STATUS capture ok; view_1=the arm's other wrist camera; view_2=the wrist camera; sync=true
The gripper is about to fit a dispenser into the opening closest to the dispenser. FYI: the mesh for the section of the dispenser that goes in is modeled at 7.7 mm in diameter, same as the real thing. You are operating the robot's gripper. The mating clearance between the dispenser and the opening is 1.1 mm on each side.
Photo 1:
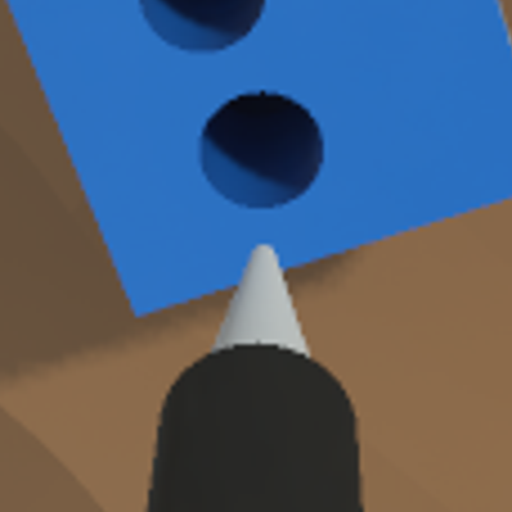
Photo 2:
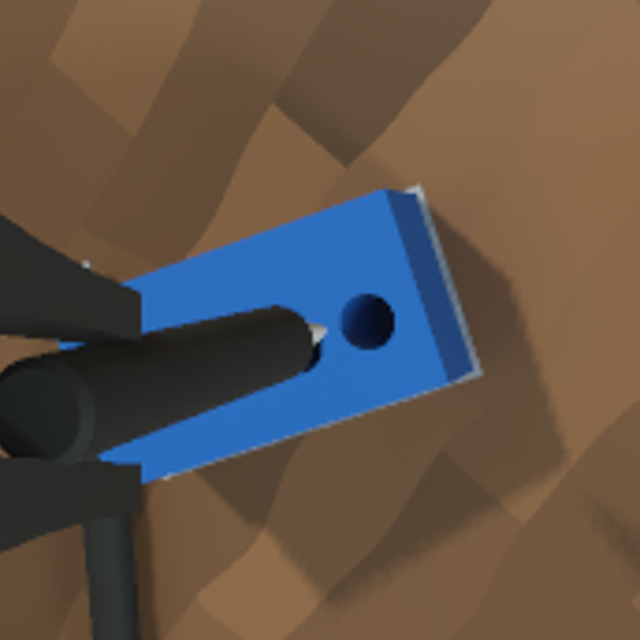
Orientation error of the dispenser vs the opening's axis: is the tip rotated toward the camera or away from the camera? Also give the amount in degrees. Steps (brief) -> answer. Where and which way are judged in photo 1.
Tip at (263, 255)
20 mm back along its center line: (258, 395)
If it were straight, that would be at (266, 395)
The difference has a component of 0.1 px toward the camera
At about 15.98 px/mm, that's 0.1 / 15.98 = 0.0 mm
Its tail end leans asin(0.0 / 20) = 0° that way
=> 0 deg
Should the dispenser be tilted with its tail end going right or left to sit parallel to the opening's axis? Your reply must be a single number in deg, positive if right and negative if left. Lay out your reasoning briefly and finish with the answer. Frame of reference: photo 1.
Tip at (263, 255)
20 mm back along its center line: (258, 395)
If it were straight, that would be at (266, 395)
The difference has a component of 7.8 px left
At about 17.97 px/mm, that's 7.8 / 17.97 = 0.4 mm
Its tail end leans asin(0.4 / 20) = 1° that way, so its tip points right
=> 1
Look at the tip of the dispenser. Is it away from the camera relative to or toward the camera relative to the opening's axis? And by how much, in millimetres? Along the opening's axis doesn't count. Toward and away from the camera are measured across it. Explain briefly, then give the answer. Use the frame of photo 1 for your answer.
Photo 1: tip at (263, 255), opening at (261, 151)
Photo 2: tip at (321, 330), opening at (367, 322)
Let g be the gap along the axis, d the offset away from photo 1's camera, and s the offset to the right in photo 1
s ≈ 0.0 mm
In photo 1 it looks 6.9 mm out along the axis: 0.34 g + 0.94 d = 6.9
In photo 2 it looks 7.3 mm out along the axis: 0.23 g - 0.95 d - 0.2 s = 7.3
Solving: g = 24.9 mm, d = -1.7 mm
=> toward, 1.7 mm
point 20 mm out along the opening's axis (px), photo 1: (263, 248)
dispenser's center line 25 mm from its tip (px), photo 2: (275, 343)
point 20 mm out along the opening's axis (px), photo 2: (338, 328)
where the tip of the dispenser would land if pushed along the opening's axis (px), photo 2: (358, 322)
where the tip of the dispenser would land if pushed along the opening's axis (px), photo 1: (260, 132)
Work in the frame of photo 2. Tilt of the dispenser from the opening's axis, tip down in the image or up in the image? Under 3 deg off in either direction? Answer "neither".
neither
